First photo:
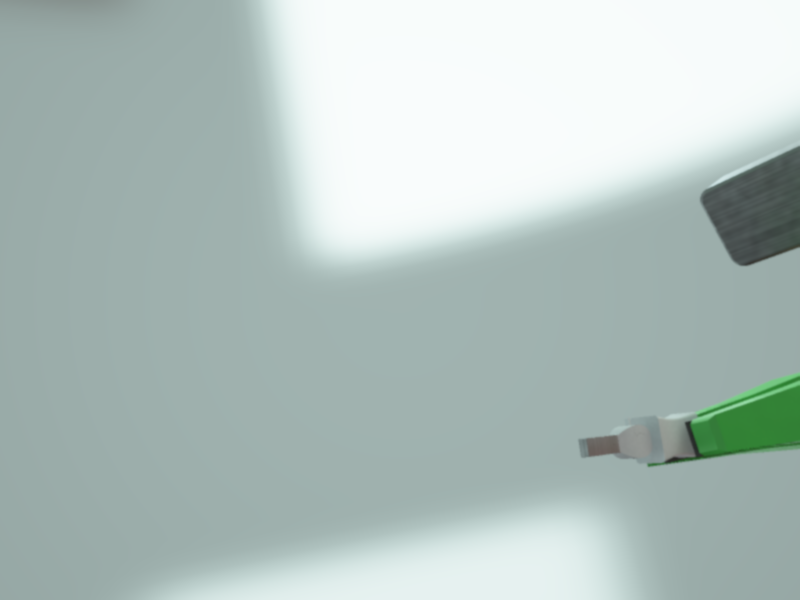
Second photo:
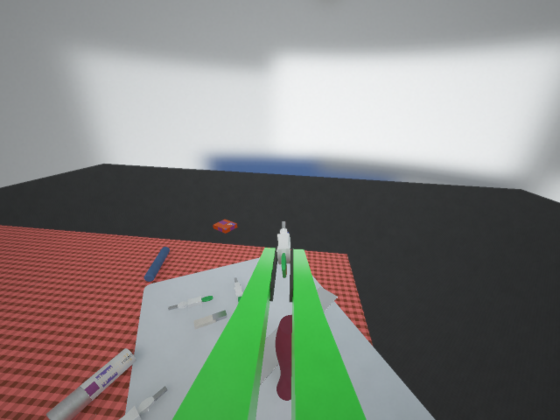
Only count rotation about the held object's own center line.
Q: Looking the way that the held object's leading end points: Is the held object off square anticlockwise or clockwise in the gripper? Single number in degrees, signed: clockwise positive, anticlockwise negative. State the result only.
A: -7
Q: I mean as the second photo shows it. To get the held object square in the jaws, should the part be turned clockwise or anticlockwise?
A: clockwise
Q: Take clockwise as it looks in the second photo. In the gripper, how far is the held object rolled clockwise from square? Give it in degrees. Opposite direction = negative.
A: -7
